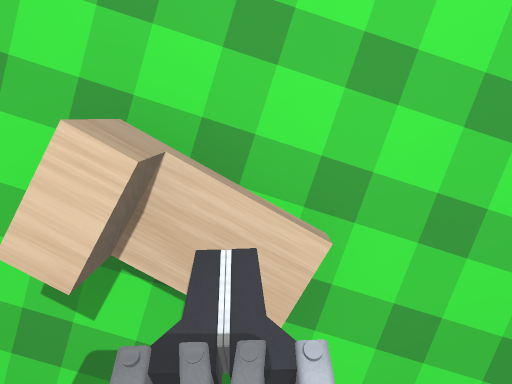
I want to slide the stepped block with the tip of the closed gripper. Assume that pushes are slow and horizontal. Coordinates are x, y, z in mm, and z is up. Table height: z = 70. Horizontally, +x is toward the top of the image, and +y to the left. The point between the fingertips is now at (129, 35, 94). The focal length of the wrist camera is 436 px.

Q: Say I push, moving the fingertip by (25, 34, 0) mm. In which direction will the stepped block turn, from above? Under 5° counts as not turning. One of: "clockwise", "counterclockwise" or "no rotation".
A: no rotation

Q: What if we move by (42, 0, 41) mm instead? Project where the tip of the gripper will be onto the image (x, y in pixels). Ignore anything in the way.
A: (213, 133)
